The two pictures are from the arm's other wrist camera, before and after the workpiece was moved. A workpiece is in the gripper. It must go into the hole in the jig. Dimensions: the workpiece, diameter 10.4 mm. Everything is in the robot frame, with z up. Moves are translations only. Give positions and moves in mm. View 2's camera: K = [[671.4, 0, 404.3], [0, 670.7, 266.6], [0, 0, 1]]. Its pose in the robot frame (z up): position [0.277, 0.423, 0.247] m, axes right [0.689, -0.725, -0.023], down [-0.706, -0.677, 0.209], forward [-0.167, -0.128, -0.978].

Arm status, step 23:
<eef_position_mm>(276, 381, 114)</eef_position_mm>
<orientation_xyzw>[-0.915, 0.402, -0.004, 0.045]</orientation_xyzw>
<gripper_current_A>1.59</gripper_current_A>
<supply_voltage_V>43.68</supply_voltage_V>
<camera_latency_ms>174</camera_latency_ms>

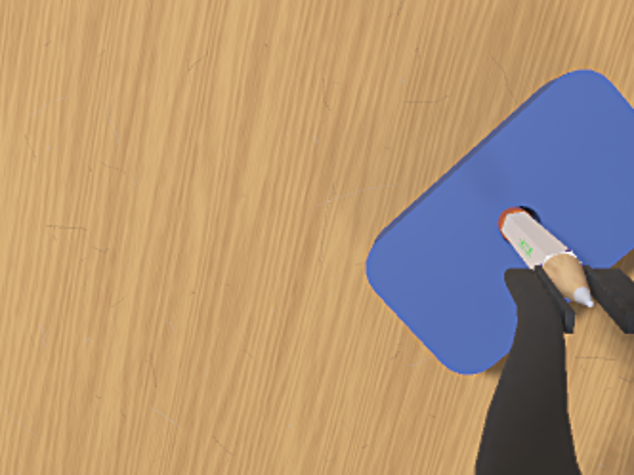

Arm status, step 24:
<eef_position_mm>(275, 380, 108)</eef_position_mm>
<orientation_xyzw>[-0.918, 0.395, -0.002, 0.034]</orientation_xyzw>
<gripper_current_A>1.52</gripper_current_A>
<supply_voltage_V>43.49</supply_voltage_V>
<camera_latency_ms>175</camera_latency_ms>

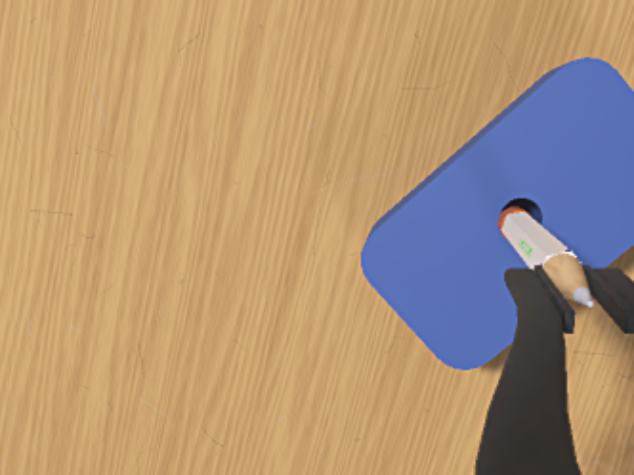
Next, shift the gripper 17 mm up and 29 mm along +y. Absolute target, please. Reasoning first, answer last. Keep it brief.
Now at (275, 380, 108)
Move by (0, 29, 17)
x: 275 + 0 = 275
y: 380 + 29 = 409
z: 108 + 17 = 125
Answer: (275, 409, 125)
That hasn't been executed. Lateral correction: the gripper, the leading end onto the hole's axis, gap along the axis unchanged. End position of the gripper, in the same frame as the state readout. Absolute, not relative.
(277, 378, 108)
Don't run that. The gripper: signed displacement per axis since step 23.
(-1, -1, -6)
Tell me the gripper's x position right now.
275 mm
